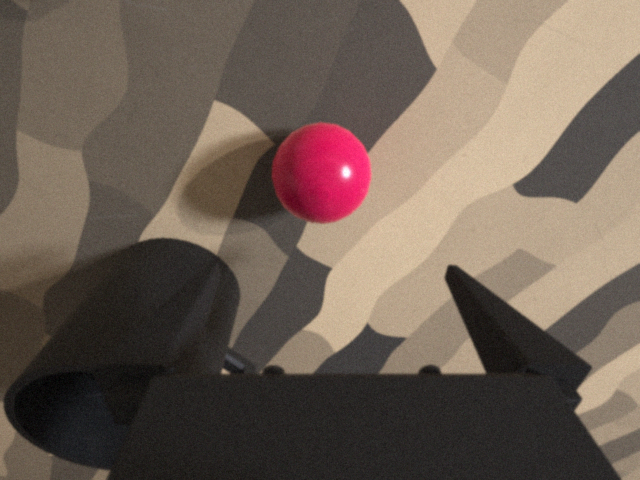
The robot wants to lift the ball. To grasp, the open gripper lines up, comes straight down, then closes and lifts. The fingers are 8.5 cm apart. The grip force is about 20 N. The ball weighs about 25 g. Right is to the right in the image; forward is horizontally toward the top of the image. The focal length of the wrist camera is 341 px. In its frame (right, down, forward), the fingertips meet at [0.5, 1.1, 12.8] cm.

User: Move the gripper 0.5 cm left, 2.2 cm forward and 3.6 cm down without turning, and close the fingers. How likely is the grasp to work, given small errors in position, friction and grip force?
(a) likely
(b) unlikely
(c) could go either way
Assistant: a

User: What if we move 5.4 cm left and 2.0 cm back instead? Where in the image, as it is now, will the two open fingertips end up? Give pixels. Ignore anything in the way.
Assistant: [91, 311] and [305, 312]
